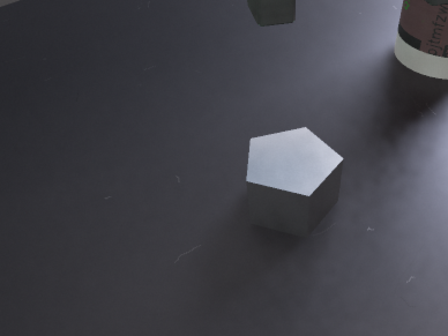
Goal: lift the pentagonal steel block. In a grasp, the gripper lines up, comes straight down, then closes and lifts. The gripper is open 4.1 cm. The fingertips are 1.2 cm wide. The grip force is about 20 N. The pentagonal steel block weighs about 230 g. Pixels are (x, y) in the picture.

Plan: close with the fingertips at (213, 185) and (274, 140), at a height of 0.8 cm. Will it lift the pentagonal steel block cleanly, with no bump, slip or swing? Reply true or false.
false
